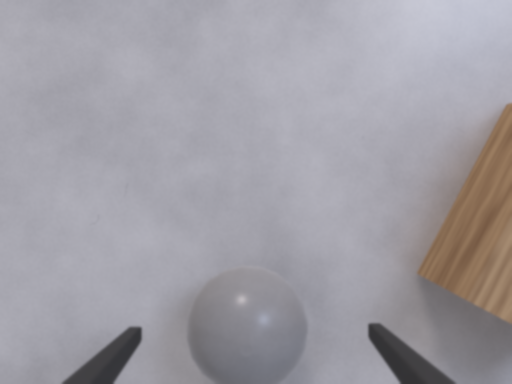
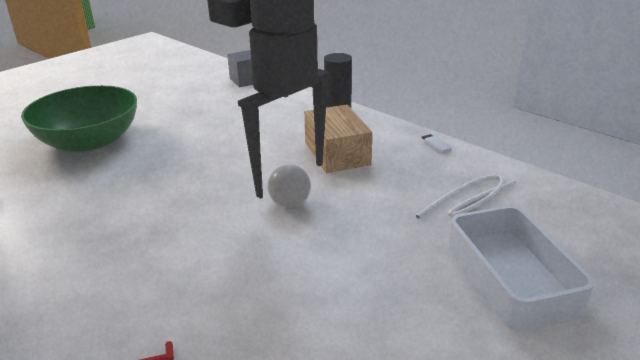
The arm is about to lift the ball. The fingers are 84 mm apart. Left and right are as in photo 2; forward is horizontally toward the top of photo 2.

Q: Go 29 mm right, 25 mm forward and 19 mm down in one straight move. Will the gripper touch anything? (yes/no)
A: yes
